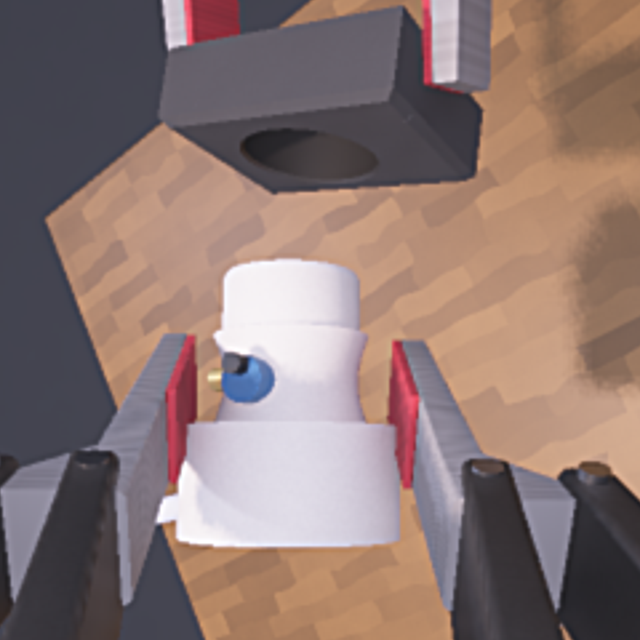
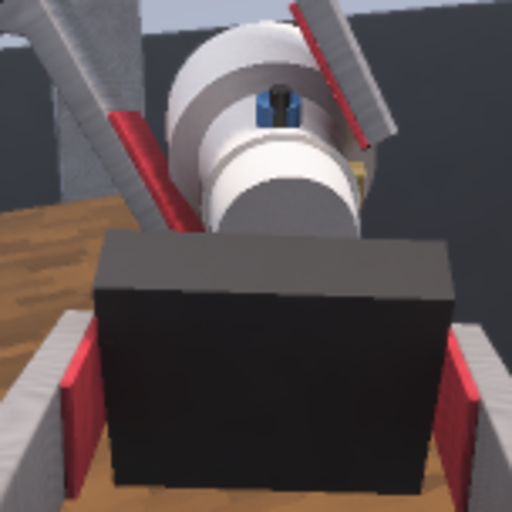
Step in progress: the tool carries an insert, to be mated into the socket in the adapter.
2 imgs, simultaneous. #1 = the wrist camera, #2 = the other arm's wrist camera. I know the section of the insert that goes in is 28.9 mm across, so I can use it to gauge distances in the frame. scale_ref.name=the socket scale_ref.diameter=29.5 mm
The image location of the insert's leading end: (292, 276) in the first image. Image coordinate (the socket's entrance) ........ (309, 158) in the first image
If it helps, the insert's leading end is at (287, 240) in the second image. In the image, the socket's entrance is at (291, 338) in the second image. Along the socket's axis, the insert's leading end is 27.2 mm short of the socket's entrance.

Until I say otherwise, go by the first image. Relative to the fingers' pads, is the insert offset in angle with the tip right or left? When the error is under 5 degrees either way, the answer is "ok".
ok
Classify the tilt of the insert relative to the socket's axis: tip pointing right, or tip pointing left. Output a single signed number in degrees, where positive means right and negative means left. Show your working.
Tip at (292, 276)
50 mm back along its center line: (289, 514)
If it were straight, that would be at (260, 512)
The difference has a component of 29.7 px right
At about 4.87 px/mm, that's 29.7 / 4.87 = 6.1 mm
Its tail end leans asin(6.1 / 50) = 7° that way, so its tip points left
So: -7
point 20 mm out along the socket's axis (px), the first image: (297, 246)
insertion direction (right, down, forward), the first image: [0.13, -0.98, 0.12]
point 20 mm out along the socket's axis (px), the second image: (292, 271)
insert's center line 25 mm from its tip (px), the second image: (275, 178)
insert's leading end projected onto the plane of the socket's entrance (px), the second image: (285, 328)
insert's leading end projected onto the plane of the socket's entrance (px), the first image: (309, 154)
